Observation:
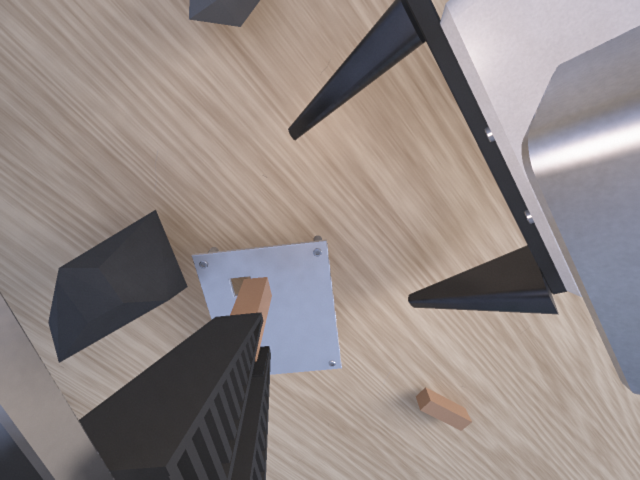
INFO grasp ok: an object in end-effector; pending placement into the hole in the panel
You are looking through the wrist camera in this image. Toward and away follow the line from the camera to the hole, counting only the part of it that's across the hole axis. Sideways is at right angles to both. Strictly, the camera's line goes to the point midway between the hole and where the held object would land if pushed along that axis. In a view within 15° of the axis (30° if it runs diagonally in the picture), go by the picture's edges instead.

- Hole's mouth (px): (241, 286)
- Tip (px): (258, 287)
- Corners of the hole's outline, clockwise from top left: (229, 279), (249, 276), (254, 294), (233, 296)
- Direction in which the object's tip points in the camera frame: [0.01, -0.47, 0.88]
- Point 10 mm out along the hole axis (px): (237, 297)
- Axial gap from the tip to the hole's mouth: 19.1 mm
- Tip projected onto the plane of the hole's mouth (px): (265, 268)
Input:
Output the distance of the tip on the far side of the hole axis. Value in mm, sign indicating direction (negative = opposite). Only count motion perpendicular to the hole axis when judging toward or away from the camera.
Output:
-15.8
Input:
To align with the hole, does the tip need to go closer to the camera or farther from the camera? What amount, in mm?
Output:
15.8 mm farther
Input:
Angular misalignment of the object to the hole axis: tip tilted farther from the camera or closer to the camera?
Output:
Closer
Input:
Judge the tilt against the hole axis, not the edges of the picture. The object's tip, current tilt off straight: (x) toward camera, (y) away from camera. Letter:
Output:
x
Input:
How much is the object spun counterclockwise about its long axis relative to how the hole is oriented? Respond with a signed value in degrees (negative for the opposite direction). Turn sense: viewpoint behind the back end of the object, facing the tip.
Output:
0
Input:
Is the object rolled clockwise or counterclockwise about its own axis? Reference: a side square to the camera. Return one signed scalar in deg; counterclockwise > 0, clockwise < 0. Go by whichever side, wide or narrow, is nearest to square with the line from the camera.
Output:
26
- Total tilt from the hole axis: 5 deg
